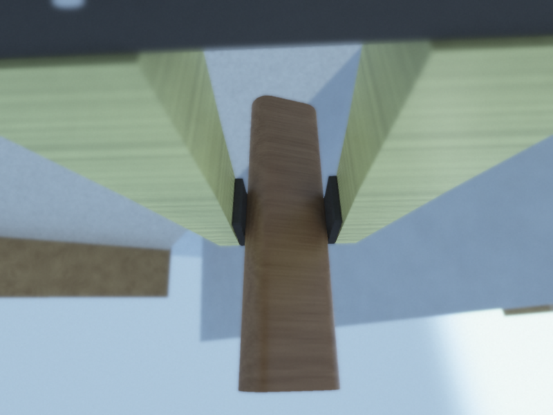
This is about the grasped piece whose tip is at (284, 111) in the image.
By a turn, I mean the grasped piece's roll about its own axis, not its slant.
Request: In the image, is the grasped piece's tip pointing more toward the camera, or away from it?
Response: away

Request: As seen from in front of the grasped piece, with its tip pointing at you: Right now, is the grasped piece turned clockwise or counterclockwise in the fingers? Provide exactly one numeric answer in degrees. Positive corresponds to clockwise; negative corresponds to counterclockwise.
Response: -18
